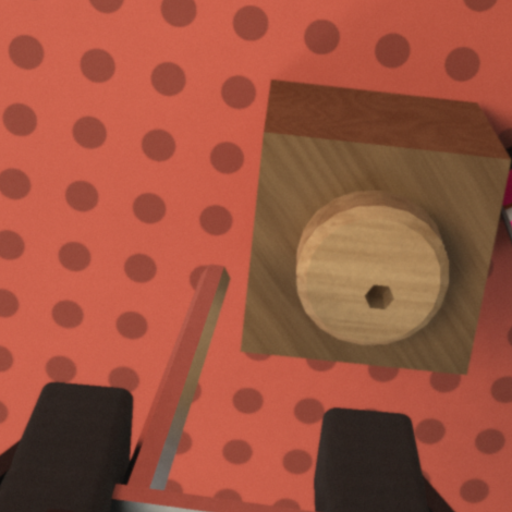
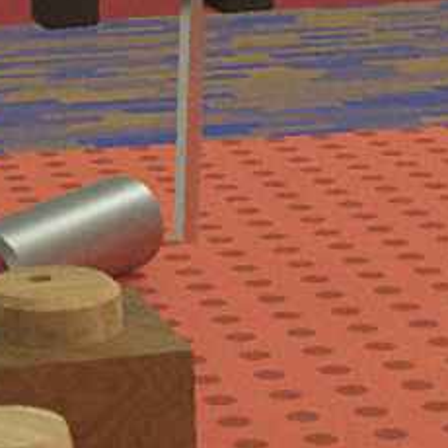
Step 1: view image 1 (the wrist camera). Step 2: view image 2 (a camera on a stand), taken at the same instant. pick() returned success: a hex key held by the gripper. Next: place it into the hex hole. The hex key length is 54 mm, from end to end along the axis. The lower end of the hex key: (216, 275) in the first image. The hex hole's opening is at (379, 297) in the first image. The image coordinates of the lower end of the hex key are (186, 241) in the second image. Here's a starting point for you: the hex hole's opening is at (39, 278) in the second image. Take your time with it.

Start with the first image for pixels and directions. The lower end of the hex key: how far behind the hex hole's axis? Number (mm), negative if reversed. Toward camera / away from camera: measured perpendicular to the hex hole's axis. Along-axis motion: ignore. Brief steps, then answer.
The first image: tip at (216, 275), hex hole at (379, 297)
The second image: tip at (186, 241), hex hole at (39, 278)
Let g be the gap along the axis, d the offset away from the first image's camera, and s the offset to the right in the first image
s ≈ -24.6 mm
In the first image it looks -6.4 mm out along the axis: 0.47 g + 0.87 d + 0.16 s = -6.4
In the second image it looks 5.5 mm out along the axis: 0.96 g + 0.25 d - 0.08 s = 5.5
Solving: g = 5.1 mm, d = -5.6 mm
=> -5.6
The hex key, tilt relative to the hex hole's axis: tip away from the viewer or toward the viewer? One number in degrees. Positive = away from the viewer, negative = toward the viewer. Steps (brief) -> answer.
Tip at (216, 275)
50 mm back along its center line: (139, 495)
If it were straight, that would be at (171, 500)
The difference has a component of 3.6 px toward the viewer
At about 8.3 px/mm, that's 3.6 / 8.3 = 0.4 mm
Its tail end leans asin(0.4 / 50) = 0° that way
=> 0
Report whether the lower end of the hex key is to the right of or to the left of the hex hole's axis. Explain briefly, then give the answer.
Tip at (216, 275), hex hole at (379, 297)
Gap along the axis ≈ 5.1 mm
Pushed straight in, it lands at (219, 260)
Its miss has a component of 160.7 px to the left
Scale that way ≈ 6.54 px/mm
Offset = 160.7 / 6.54 = 24.6 mm
=> left
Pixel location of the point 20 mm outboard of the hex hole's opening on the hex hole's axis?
(389, 366)
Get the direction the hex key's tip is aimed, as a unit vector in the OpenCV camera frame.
[0.07, -0.35, 0.93]
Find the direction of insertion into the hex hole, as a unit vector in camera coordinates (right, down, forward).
[0.01, -0.36, 0.93]
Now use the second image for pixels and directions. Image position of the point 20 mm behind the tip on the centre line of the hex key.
(189, 125)
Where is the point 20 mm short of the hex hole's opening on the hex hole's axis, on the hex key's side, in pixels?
(34, 162)
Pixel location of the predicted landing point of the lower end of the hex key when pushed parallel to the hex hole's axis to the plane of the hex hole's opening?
(187, 270)
